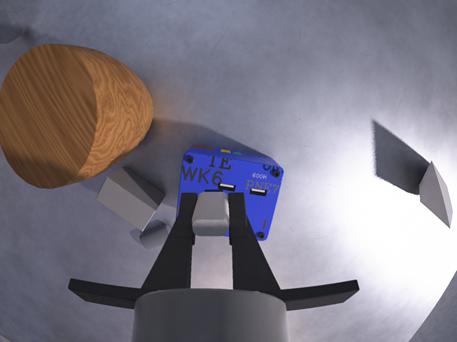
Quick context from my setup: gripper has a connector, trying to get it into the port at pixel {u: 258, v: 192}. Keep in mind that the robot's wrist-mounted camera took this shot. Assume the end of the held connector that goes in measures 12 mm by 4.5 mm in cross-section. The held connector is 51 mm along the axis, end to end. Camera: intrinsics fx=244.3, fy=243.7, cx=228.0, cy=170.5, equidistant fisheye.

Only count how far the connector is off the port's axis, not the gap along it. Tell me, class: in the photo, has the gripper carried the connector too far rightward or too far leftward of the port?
It has carried it too far leftward.
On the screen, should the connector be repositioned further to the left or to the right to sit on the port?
It should be repositioned further to the right.
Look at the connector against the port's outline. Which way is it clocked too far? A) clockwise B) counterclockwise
B
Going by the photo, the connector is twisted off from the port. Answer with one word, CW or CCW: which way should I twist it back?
CW
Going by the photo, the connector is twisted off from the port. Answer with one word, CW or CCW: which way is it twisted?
CCW
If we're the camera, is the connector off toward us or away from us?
toward us
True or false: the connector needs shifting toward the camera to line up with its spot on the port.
False
